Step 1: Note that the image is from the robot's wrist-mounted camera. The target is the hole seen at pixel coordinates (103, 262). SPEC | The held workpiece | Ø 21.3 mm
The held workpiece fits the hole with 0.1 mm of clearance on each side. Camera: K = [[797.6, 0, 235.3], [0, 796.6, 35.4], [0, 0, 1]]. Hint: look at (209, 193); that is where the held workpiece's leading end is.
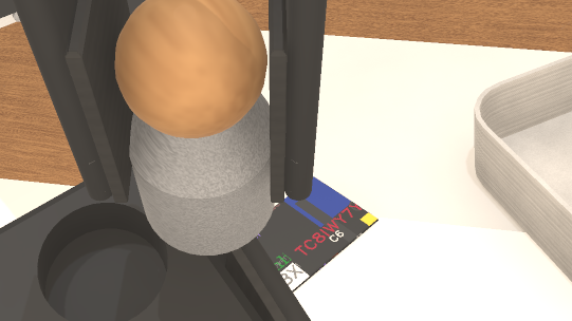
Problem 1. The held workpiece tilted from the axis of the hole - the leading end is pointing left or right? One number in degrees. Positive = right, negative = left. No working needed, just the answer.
6
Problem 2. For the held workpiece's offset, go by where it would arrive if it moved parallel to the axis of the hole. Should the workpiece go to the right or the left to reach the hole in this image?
The left
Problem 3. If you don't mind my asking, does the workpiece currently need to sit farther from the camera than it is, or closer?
closer
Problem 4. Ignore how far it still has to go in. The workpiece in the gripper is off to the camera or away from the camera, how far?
Away from the camera, 5.7 mm.
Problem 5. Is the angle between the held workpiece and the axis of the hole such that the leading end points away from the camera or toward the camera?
toward
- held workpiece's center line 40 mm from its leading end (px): (188, 42)
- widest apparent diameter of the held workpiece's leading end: 126 px
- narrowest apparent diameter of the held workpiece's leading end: 113 px
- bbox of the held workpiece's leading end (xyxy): [147, 139, 272, 253]
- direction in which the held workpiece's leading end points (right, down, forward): [0.04, 0.62, 0.79]
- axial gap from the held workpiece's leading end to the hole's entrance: 1.25 cm
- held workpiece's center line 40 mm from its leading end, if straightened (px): (225, 47)
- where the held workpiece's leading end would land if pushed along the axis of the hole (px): (206, 225)
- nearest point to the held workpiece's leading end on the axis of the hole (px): (98, 231)
